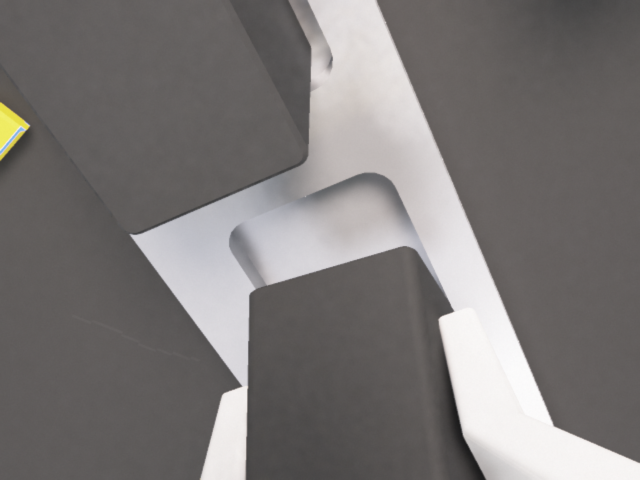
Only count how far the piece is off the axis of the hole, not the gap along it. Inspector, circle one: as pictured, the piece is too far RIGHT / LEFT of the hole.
Right

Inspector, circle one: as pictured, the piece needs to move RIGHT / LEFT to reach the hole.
Left

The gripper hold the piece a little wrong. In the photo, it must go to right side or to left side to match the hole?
Left side

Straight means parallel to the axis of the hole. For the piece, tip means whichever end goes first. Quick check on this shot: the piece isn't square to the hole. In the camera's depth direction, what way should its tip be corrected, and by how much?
Away from the camera, 21°

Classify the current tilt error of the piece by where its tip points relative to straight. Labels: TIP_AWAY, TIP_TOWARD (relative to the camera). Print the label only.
TIP_TOWARD

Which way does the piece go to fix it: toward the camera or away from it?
Away from the camera, 8.2 mm.

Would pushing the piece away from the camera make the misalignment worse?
No
